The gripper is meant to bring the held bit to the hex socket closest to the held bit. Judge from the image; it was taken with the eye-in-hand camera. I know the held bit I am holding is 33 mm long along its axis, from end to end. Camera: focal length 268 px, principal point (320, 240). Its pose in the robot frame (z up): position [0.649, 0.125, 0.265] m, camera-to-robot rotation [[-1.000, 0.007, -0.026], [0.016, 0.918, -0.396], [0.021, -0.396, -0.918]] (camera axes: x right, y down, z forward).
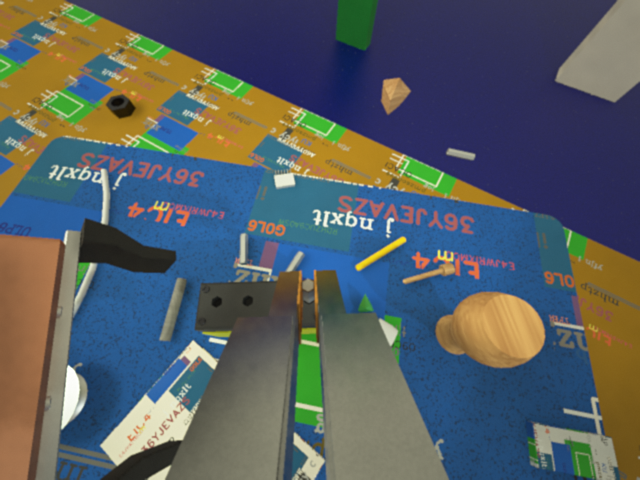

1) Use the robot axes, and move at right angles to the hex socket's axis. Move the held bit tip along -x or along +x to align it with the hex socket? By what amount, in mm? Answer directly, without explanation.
+x, 0.3 mm
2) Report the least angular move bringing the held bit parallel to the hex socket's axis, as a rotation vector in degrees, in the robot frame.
[0, 0, 0]
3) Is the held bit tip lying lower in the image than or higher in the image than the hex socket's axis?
lower
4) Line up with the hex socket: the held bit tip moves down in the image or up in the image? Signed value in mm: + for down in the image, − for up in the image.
-2.6
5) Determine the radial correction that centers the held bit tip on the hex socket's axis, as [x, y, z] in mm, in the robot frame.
[0.3, -2.6, 0.0]
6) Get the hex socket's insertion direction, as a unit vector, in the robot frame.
[0.00, 0.00, -1.00]
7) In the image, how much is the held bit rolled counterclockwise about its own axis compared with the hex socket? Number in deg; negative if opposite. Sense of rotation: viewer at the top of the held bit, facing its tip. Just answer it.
0
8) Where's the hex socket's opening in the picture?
(309, 298)
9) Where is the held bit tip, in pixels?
(309, 297)
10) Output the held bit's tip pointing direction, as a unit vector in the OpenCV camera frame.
[-0.02, 0.40, 0.92]
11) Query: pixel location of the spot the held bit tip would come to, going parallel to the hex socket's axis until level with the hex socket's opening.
(309, 302)
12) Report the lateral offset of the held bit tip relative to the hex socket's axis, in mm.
2.6 mm
